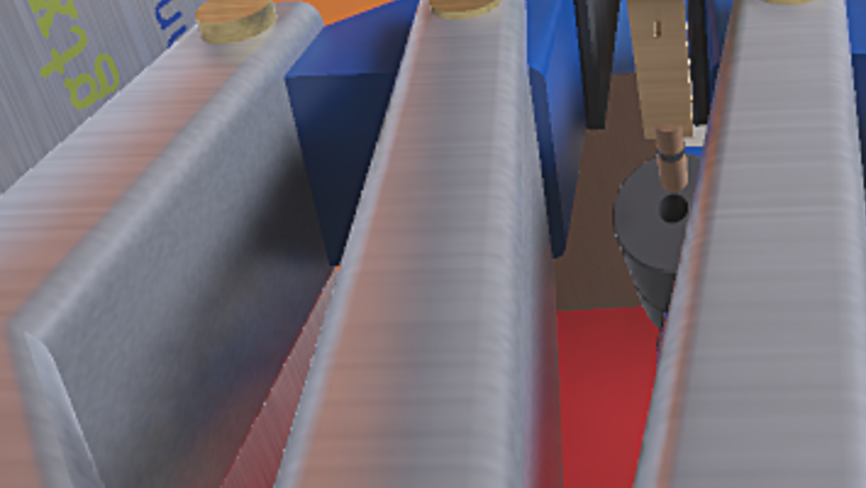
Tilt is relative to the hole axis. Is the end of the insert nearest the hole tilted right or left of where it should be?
left
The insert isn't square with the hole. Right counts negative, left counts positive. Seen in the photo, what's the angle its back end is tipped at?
-5.3°
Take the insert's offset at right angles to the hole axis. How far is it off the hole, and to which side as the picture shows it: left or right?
1.2 mm to the right
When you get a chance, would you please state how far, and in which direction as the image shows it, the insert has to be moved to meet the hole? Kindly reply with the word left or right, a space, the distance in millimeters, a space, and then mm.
left 1.2 mm
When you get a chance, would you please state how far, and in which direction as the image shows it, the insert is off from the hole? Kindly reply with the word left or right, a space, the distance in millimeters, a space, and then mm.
right 1.2 mm
